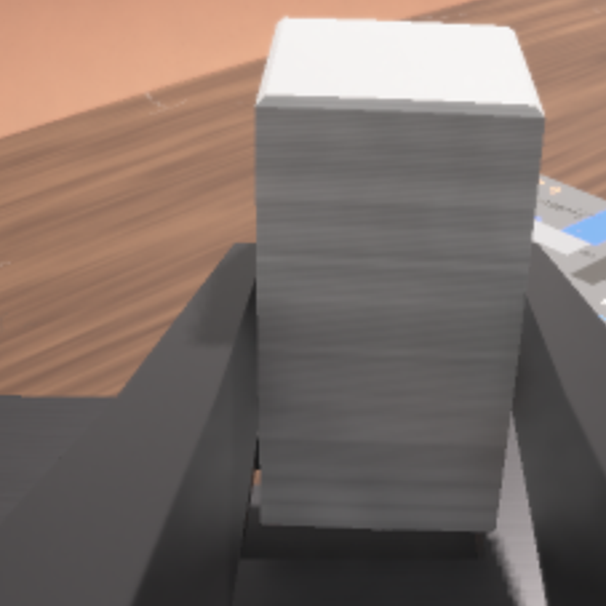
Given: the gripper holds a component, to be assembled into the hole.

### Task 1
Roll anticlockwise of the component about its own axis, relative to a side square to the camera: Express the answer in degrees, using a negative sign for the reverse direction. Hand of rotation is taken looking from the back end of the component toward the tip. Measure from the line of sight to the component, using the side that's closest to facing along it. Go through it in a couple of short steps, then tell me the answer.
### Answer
Across its tip, its midline runs from [277, 458] to [479, 465]
Square to the camera, that would run from [277, 456] to [479, 467]
So it's rolled about 2° anticlockwise
Answer: +2
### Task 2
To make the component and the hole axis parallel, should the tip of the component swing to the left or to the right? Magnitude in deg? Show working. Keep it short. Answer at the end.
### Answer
Tip at [378, 462]
50 mm back along its center line: [392, 187]
If it were straight, that would be at [378, 170]
The difference has a component of 13.0 px to the right
At about 6.84 px/mm, that's 13.0 / 6.84 = 1.9 mm
Its back end leans asin(1.9 / 50) = 2° that way, so its tip points to the left
Answer: Right, 2 deg
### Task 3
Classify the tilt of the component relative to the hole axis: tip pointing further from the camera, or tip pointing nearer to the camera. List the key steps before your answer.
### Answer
Tip at [378, 462]
50 mm back along its center line: [392, 187]
If it were straight, that would be at [378, 170]
The difference has a component of 13.1 px nearer to the camera
At about 1.95 px/mm, that's 13.1 / 1.95 = 6.7 mm
Its back end leans asin(6.7 / 50) = 8° that way, so its tip points further from the camera
Answer: Further
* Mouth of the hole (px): [359, 493]
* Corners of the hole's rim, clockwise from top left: [253, 436], [466, 436], [485, 558], [232, 558]
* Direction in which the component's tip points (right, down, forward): [-0.03, 0.86, 0.51]
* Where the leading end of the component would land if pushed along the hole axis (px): [378, 486]
